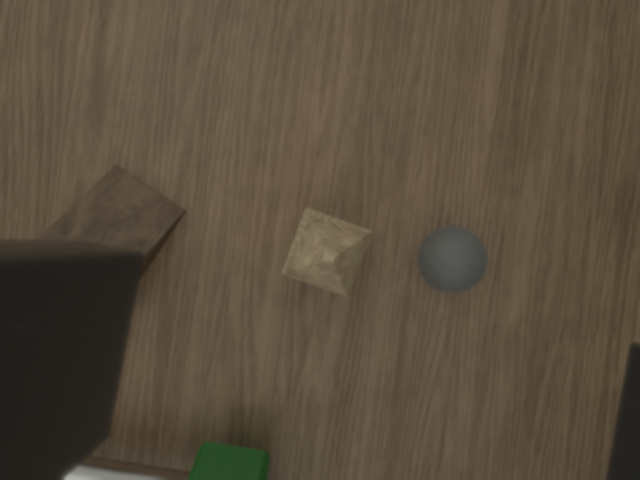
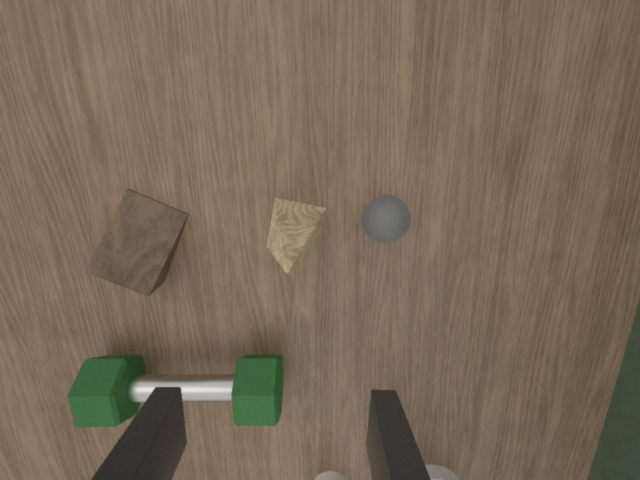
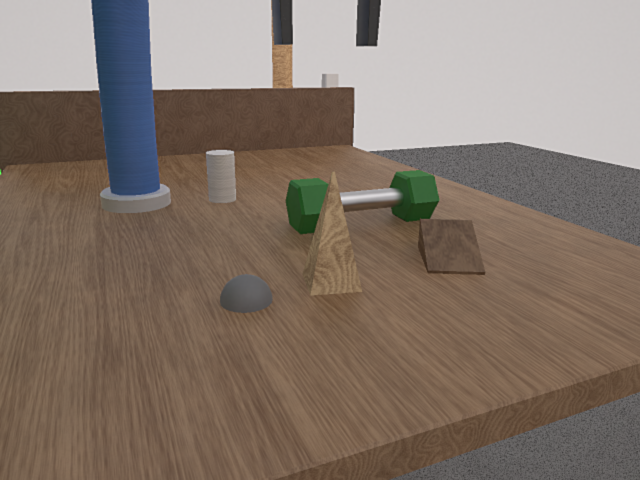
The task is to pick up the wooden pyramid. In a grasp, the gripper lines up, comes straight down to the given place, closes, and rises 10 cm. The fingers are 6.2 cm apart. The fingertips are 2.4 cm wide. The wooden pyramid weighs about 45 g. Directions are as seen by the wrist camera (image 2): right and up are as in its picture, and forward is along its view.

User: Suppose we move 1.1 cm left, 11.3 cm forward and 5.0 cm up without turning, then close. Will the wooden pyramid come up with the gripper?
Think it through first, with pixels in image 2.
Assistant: Open fingertips: [236, 253] and [328, 255]
Their height above the table: 7.8 cm
Way in: clear.
The fingers overlap it by 2.4 cm from their tips.
Width at the pads: 1.4 cm
Once gripped, the pads press on it about 10° from head-on.
Weight: about 45 g
Center of mass: [294, 236], 0.0 cm horizontally from the middle of where it's gripped
The pads can hold that.
Answer: Yes

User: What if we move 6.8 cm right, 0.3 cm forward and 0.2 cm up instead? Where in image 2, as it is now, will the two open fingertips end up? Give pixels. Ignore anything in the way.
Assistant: [386, 406] and [562, 409]

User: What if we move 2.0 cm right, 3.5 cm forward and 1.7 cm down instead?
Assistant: [263, 413] and [402, 415]

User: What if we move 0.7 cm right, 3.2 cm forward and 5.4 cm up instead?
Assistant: [230, 252] and [373, 256]

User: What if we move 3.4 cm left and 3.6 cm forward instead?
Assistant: [139, 373] and [279, 375]
